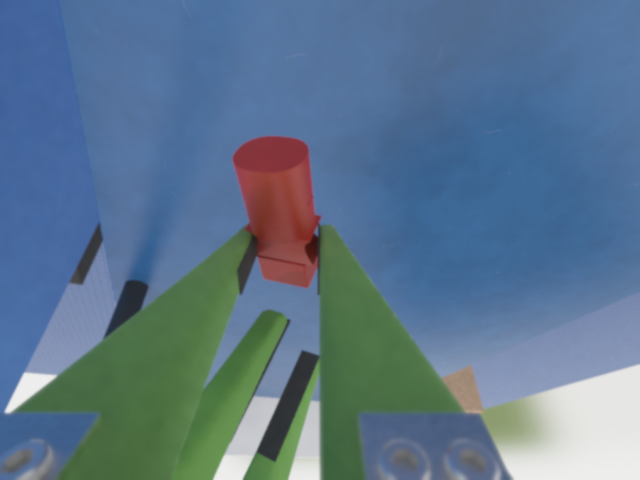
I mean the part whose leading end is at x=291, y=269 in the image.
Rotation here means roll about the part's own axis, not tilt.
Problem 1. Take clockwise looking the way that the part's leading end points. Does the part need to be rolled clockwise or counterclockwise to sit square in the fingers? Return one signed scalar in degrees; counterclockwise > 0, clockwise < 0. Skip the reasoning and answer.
17.3
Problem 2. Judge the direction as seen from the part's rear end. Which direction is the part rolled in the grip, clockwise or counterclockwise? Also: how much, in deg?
17.3° clockwise
